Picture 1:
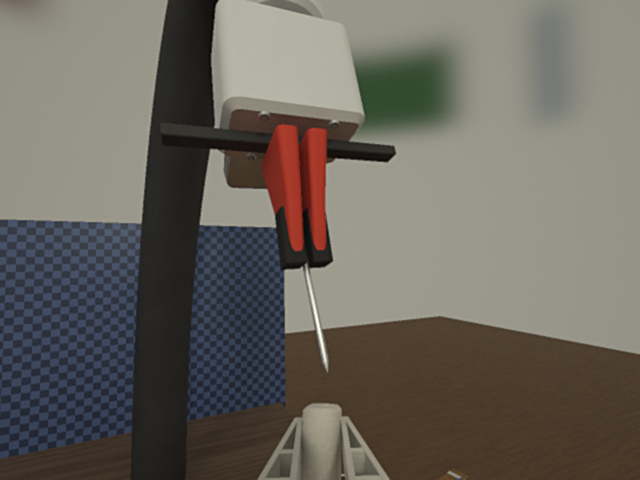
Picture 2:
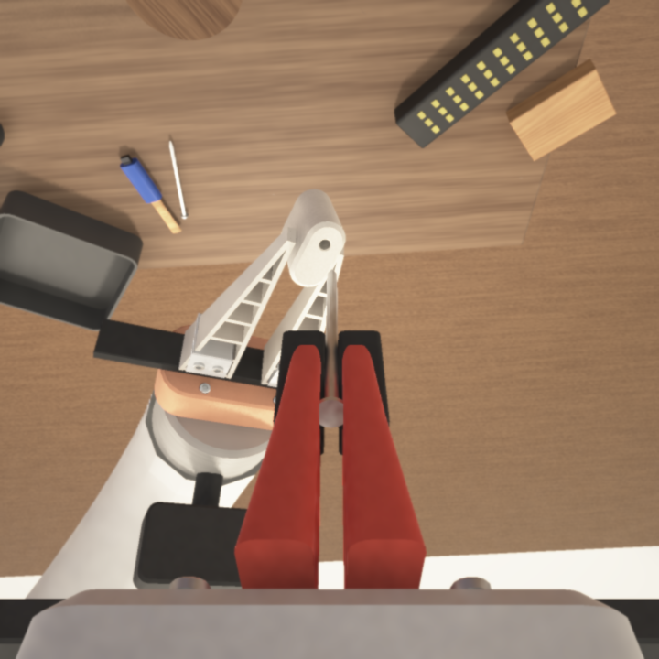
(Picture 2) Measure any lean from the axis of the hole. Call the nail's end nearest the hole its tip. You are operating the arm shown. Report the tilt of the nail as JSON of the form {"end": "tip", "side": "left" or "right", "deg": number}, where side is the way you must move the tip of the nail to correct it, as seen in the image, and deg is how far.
{"end": "tip", "side": "left", "deg": 7}
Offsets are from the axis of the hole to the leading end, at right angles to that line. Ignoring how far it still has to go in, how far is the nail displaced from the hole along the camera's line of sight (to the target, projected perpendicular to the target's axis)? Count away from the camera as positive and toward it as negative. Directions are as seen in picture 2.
+2.1 mm
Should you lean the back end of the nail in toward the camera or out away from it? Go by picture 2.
away
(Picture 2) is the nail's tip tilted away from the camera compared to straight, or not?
yes
